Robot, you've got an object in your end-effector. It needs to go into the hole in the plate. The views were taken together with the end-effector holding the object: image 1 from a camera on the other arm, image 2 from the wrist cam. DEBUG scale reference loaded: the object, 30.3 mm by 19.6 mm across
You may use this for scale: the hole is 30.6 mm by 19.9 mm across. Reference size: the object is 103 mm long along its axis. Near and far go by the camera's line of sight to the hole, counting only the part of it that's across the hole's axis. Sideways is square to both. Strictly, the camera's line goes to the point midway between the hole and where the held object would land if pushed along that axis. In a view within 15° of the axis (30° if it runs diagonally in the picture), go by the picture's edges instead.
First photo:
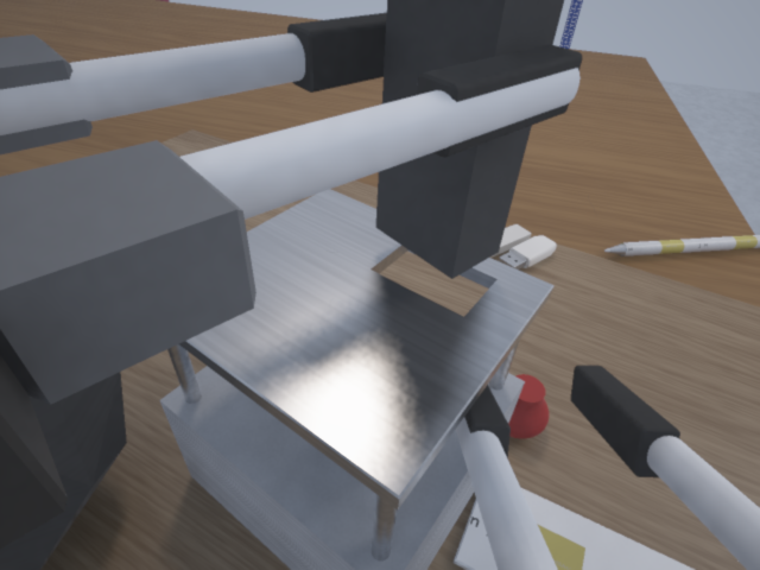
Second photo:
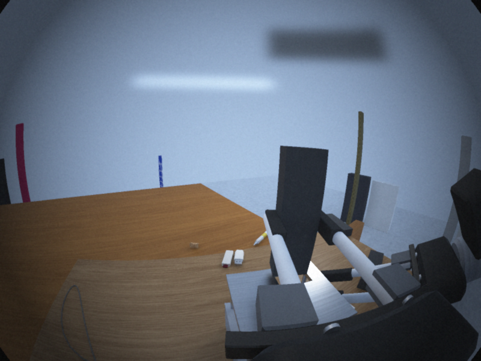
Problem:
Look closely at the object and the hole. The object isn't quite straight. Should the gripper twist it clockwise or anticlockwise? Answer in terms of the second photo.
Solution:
anticlockwise
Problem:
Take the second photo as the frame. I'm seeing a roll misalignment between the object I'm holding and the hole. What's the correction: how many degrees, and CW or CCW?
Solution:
12° CCW
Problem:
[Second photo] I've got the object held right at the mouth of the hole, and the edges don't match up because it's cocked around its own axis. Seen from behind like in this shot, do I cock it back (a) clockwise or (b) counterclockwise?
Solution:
b
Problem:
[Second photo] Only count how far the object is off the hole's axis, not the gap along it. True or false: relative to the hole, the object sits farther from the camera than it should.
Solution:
True
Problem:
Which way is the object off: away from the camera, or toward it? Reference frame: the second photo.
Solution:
away
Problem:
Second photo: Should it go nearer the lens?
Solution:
Yes
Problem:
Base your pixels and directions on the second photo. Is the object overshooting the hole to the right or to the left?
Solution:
left
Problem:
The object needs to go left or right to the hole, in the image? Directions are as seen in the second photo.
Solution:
Right
